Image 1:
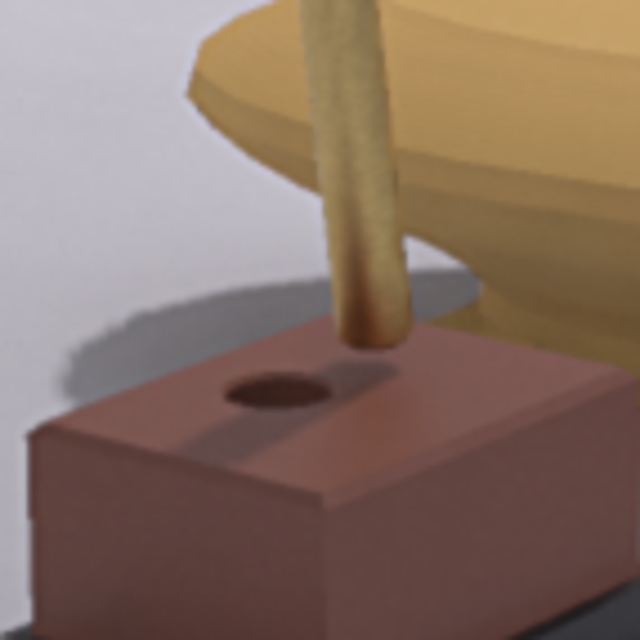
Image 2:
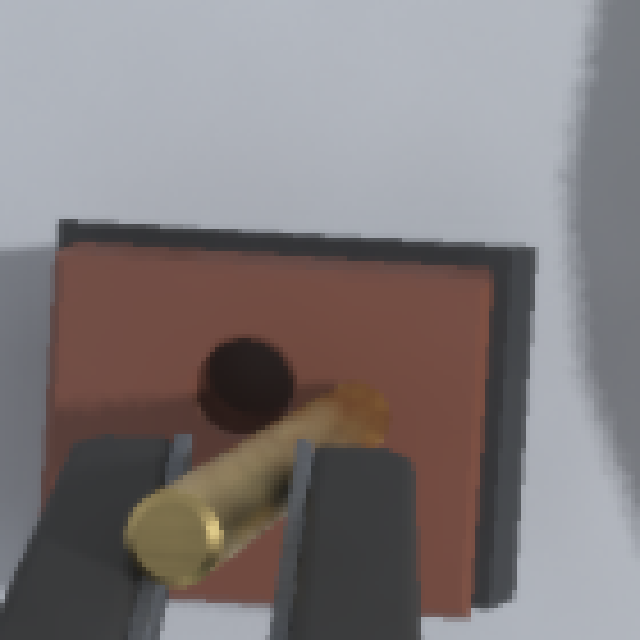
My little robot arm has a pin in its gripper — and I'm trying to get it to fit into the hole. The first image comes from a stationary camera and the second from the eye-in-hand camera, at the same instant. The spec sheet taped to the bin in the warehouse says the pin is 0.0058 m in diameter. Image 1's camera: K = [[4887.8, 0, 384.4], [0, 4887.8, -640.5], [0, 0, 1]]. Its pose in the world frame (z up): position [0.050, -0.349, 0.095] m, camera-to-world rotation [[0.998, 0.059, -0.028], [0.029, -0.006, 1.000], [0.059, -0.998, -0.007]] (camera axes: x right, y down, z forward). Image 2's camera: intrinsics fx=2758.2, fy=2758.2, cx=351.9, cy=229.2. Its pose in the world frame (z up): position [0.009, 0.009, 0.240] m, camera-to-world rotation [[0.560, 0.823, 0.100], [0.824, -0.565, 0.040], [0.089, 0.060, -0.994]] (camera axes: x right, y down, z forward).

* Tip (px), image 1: [376, 338]
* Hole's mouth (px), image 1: [278, 390]
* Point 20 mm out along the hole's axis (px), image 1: [272, 119]
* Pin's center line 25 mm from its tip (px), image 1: [340, 18]
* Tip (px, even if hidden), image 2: [356, 416]
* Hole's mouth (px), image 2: [243, 387]
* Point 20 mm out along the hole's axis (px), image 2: [223, 417]
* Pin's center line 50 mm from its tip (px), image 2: [216, 509]
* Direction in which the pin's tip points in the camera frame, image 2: [0.17, -0.05, 0.98]
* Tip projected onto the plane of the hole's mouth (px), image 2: [356, 414]
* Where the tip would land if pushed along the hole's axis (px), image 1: [376, 361]

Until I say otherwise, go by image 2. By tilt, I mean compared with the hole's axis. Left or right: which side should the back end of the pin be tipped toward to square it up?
Right

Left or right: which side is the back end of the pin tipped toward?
Left

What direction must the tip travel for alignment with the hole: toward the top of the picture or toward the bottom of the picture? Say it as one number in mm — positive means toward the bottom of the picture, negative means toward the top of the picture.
-2

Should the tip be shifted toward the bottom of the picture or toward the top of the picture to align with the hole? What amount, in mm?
Up, 2 mm

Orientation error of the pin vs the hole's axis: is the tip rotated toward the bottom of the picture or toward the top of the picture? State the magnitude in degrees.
0 deg

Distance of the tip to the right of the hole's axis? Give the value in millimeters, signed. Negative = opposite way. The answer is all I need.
9

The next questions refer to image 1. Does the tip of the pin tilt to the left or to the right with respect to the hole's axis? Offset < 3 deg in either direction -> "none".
Right

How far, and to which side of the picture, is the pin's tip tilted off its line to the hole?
5° to the right

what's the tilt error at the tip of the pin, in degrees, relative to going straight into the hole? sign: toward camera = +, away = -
-6°

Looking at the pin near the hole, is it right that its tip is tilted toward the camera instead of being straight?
No
